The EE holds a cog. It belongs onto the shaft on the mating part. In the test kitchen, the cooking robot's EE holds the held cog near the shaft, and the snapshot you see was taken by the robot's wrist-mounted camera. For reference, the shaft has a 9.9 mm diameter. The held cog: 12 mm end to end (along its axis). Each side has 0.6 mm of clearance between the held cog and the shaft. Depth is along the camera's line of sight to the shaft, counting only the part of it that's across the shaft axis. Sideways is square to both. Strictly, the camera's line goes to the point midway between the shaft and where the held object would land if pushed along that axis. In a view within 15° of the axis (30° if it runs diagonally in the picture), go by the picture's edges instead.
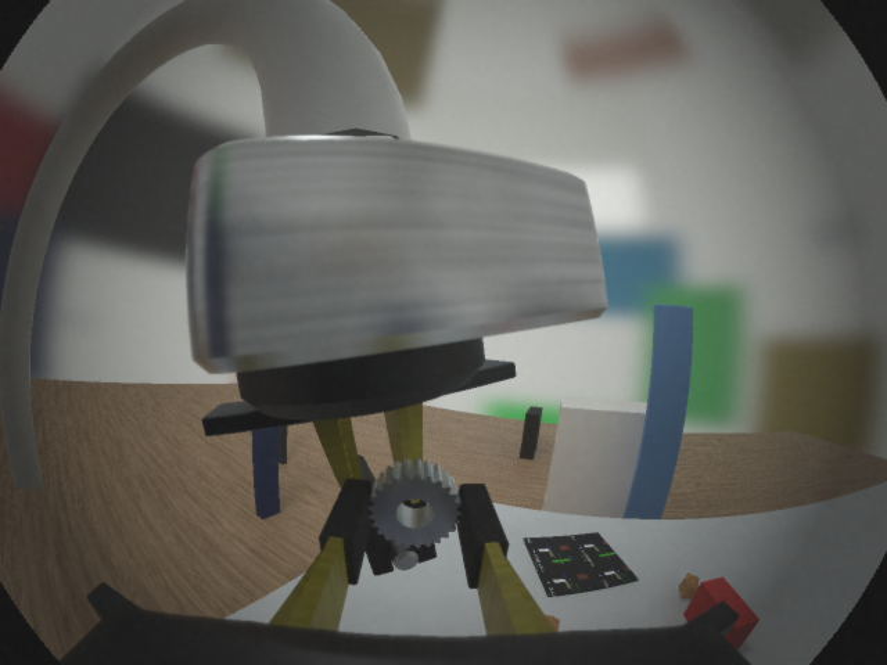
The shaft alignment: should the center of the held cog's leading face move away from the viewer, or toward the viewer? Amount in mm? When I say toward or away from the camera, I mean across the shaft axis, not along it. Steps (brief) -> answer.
Leading end at (415, 495), shaft at (407, 563)
Gap along the axis ≈ 5.0 mm
Pushed straight on, it lands at (410, 489)
Its miss has a component of 63.3 px toward the viewer
Scale that way ≈ 2.19 px/mm
Offset = 63.3 / 2.19 = 28.9 mm
Final answer: 28.9 mm away
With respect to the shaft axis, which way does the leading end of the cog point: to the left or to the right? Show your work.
Leading end at (415, 495)
10 mm back along its center line: (414, 511)
If it were straight, that would be at (426, 508)
The difference has a component of 11.4 px to the left
At about 3.31 px/mm, that's 11.4 / 3.31 = 3.4 mm
Its rear end leans asin(3.4 / 10) = 20° that way, so its leading end points to the right
Final answer: right
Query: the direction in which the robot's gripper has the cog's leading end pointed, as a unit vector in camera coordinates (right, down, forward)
[-0.04, -0.01, 1.00]
